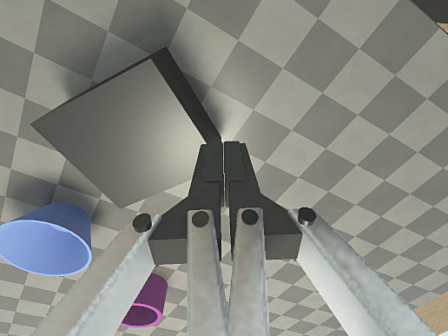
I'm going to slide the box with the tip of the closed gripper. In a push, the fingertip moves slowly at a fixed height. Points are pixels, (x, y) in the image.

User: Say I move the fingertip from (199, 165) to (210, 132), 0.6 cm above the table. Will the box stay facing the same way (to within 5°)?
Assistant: No
